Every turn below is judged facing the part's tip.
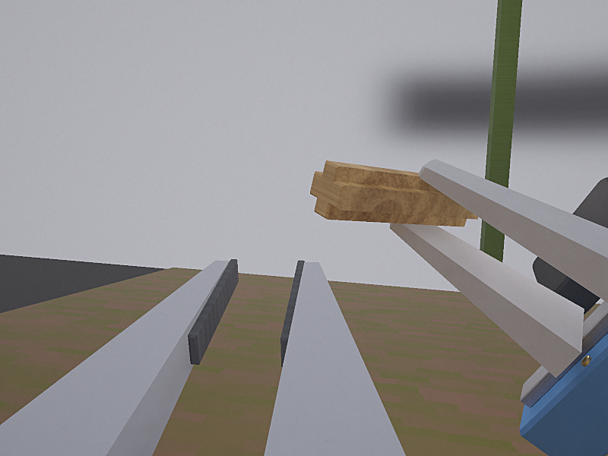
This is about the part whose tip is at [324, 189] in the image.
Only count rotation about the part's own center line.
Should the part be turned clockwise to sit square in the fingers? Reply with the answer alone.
yes
